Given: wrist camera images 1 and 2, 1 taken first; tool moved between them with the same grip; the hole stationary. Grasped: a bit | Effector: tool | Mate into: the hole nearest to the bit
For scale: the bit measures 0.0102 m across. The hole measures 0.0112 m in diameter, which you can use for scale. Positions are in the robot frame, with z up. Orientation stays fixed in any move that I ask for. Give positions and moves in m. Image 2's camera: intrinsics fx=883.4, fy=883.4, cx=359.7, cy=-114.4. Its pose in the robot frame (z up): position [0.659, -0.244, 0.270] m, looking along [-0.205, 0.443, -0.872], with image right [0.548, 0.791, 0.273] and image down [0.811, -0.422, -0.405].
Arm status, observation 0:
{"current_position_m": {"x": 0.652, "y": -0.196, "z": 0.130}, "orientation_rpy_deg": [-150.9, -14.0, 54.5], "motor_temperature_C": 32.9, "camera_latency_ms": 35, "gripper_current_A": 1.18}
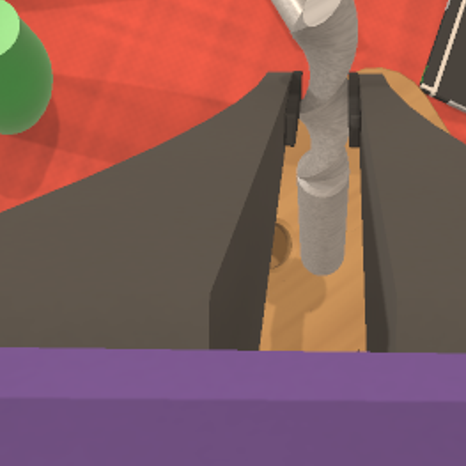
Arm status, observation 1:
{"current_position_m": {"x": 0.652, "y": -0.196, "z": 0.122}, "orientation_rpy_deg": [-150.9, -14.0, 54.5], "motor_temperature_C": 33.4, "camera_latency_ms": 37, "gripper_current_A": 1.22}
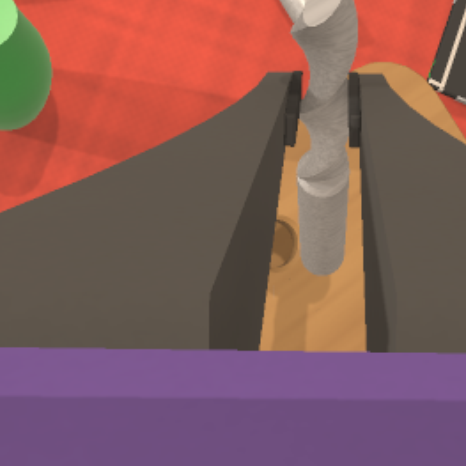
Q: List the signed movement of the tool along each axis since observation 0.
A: {"x": 0.000, "y": 0.000, "z": -0.008}
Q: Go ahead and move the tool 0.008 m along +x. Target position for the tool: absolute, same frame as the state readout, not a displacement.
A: {"x": 0.660, "y": -0.196, "z": 0.122}
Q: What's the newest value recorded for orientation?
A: [-150.9, -14.0, 54.5]
